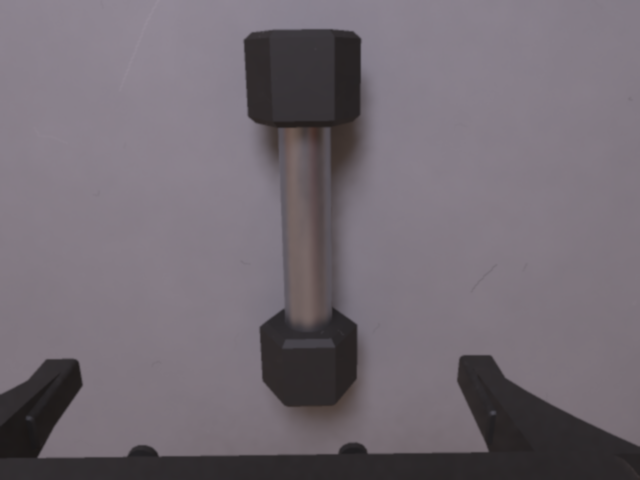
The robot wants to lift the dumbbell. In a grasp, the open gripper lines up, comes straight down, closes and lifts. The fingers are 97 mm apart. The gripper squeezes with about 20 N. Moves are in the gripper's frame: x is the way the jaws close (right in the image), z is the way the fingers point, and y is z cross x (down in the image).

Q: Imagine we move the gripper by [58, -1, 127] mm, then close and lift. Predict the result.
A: A finger hits the dumbbell on the way in.

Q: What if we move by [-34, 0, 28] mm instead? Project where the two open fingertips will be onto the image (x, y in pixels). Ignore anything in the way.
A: [5, 321] and [323, 319]

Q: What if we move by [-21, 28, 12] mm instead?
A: [39, 433] and [367, 429]
